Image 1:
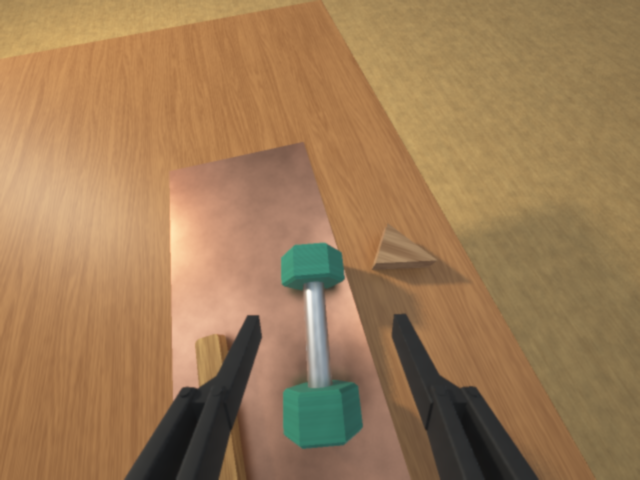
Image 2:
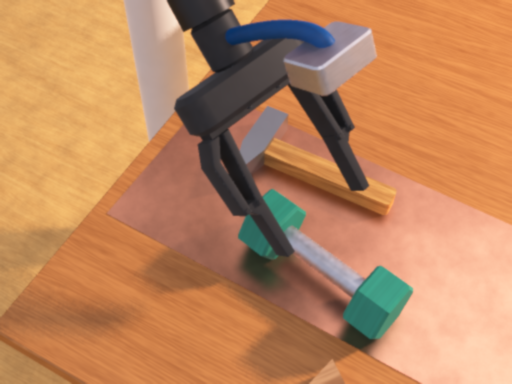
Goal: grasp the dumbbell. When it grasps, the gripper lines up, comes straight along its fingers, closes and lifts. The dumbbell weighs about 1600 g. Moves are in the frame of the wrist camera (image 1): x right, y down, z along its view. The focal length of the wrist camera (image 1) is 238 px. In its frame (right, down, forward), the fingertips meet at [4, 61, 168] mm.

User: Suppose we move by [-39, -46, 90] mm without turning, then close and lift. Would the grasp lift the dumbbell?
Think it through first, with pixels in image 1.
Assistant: Open fingertips: [245, 254] and [331, 252]
Their height above the table: 60 mm
Way in: a finger hits the dumbbell at [331, 263].
Answer: No

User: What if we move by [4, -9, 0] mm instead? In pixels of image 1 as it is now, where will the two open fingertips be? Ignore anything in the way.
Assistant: [266, 314] and [398, 313]

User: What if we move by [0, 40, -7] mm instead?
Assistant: [258, 389] and [395, 389]

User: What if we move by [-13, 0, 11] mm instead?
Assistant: [247, 321] and [370, 320]

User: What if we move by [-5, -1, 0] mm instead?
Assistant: [253, 325] and [385, 324]

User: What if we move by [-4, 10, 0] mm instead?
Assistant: [255, 341] and [387, 340]

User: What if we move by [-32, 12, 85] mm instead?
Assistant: [250, 308] and [337, 307]

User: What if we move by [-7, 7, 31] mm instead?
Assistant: [261, 320] and [372, 319]

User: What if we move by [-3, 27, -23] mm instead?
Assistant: [247, 385] and [399, 384]
